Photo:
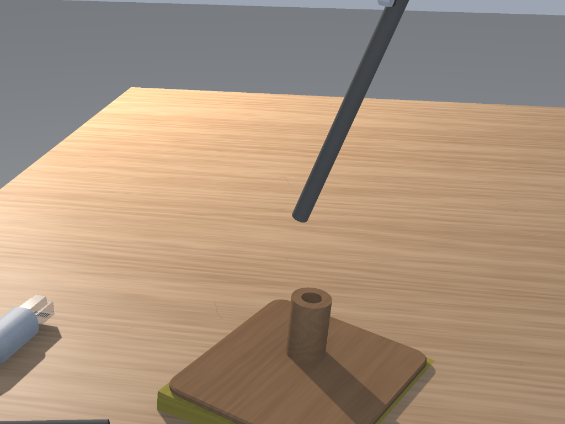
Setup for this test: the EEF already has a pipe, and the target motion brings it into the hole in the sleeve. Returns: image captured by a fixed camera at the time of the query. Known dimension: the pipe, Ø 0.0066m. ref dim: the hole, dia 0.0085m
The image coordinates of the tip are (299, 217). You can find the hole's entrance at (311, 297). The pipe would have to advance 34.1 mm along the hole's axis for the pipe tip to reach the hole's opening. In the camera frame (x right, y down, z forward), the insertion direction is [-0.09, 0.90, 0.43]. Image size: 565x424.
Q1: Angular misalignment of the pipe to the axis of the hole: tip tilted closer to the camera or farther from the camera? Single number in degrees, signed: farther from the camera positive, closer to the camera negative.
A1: +6
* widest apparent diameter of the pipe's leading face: 17 px
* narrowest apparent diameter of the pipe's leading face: 9 px
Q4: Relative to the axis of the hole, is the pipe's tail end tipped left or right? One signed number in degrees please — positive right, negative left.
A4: +16
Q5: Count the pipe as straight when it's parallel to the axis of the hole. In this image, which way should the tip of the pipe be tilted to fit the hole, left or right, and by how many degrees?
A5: Right, 16 degrees
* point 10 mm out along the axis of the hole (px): (314, 276)
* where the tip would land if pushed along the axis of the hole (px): (291, 292)
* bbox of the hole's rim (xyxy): [301, 292, 322, 303]
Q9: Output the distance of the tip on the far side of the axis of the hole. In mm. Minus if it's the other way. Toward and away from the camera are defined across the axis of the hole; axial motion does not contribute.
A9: +2
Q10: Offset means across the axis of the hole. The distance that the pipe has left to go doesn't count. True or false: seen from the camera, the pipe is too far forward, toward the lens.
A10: False
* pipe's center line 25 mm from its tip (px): (323, 165)
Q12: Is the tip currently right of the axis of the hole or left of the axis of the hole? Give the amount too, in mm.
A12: 8 mm left
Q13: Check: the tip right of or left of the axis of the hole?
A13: left
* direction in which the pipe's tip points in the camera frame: [-0.35, 0.79, 0.51]
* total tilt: 17°
